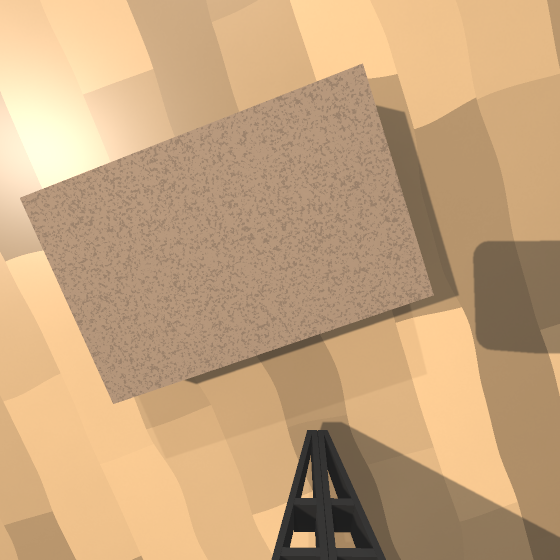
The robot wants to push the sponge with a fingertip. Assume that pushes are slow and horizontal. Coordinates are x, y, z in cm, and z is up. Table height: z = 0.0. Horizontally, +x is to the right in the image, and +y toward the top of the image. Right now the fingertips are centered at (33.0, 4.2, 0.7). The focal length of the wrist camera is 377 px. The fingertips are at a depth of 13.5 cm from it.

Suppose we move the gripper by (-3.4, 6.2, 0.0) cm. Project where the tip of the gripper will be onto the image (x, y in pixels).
(219, 266)

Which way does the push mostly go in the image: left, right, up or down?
up

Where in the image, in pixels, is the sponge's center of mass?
(235, 243)

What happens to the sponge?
It slides, and turns clockwise by about 20° (seen from above).

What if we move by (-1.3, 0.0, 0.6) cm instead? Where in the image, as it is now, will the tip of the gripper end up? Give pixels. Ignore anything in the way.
(279, 450)

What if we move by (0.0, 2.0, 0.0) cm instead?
(317, 388)

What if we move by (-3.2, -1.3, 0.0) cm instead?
(228, 472)

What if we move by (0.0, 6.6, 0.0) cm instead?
(319, 257)
